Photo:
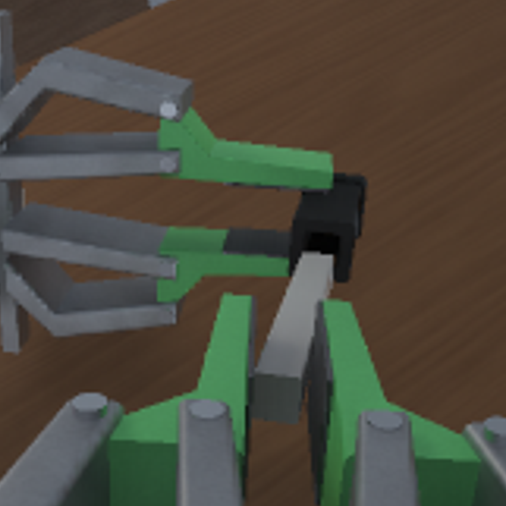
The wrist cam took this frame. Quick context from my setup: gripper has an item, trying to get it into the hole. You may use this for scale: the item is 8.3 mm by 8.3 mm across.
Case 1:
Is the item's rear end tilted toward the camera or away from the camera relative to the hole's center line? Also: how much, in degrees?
5.4° toward

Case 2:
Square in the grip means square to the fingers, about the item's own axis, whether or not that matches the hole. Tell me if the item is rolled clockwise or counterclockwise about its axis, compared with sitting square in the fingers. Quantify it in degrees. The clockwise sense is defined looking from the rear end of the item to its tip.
0.8° clockwise

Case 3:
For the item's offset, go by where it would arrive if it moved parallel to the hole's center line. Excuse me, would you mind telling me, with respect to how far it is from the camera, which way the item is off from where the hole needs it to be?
Too far from the camera

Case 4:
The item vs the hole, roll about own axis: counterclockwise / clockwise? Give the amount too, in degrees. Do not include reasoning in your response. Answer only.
0.0°

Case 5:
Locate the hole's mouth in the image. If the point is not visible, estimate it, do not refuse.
(320, 250)

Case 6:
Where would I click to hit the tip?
(317, 269)

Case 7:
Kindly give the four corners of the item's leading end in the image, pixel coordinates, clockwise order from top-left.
(302, 251), (335, 255), (331, 286), (299, 283)

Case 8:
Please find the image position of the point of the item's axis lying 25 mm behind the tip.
(307, 298)

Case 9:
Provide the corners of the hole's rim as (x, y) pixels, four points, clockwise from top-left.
(304, 231), (340, 235), (337, 269), (301, 265)

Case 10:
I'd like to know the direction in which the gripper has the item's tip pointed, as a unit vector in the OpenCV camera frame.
[0.17, -0.30, 0.94]

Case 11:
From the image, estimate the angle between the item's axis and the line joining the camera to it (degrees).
15.8

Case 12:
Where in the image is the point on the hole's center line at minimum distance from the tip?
(318, 262)

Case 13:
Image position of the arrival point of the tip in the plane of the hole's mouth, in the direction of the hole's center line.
(319, 258)

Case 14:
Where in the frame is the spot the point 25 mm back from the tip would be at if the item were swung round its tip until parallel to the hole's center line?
(307, 307)
